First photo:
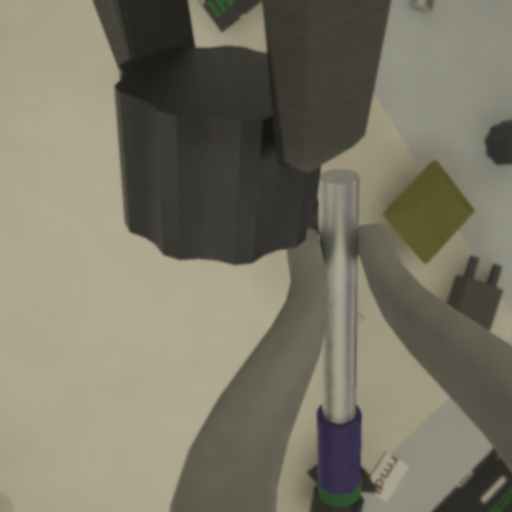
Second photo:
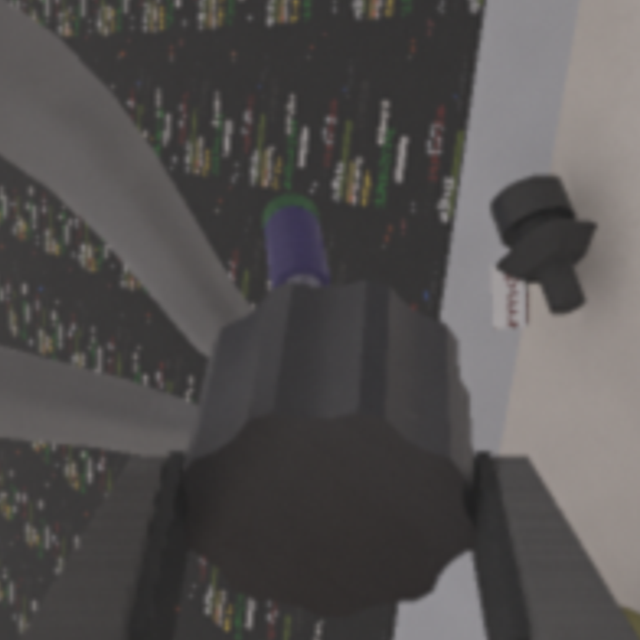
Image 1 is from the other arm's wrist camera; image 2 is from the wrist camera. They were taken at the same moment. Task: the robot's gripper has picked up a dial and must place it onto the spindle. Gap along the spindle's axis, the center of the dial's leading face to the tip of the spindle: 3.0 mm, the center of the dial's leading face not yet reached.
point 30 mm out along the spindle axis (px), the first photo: (338, 21)
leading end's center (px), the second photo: (337, 384)
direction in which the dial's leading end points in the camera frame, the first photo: [-0.06, 0.81, 0.58]
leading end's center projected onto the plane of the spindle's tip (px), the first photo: (221, 227)

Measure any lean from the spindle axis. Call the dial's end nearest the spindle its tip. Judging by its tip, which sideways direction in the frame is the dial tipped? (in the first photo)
Left

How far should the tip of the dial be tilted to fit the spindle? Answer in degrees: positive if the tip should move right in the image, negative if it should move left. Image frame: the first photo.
+7°
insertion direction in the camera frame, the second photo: [-0.10, -0.63, 0.77]

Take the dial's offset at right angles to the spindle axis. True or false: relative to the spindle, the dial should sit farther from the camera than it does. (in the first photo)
True
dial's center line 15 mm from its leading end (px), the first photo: (222, 131)

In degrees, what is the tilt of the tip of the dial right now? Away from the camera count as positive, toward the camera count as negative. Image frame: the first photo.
+7°

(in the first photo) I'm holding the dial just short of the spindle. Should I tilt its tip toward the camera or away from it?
Toward the camera.
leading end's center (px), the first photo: (220, 211)
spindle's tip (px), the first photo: (338, 176)
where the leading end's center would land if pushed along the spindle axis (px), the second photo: (335, 369)

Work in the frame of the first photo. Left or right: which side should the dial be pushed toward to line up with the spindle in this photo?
right

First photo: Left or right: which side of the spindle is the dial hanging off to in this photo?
left
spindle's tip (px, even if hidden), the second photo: (338, 535)
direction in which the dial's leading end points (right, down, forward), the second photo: [0.06, -0.64, 0.77]
